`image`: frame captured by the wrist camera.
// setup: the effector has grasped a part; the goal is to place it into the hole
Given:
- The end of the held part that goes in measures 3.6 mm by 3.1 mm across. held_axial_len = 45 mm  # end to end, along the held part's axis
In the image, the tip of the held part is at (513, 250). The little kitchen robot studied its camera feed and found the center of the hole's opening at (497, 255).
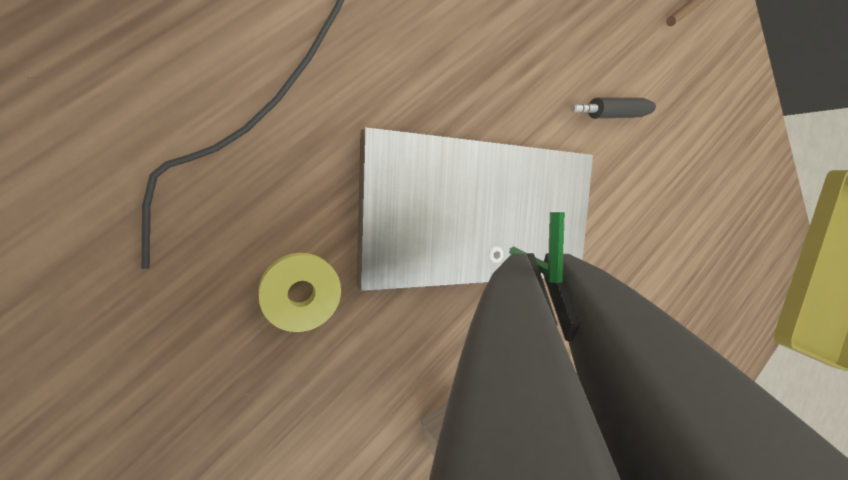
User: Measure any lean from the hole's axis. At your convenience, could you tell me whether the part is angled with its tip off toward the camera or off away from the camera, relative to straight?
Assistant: Away
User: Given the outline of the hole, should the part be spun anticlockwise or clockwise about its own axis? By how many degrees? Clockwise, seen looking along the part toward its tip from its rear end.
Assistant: Hard to tell from this view: probably between 9° clockwise and 25° anticlockwise. I'd look again from closer, or from another side.
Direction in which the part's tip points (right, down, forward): [0.00, -0.10, 0.99]
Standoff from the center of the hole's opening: 19.2 mm
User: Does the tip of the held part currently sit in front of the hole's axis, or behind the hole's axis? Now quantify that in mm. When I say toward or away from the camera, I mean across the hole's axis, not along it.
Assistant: 8.2 mm in front
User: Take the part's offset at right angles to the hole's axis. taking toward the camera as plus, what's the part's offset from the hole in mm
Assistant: +8.2 mm
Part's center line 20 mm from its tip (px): (528, 259)
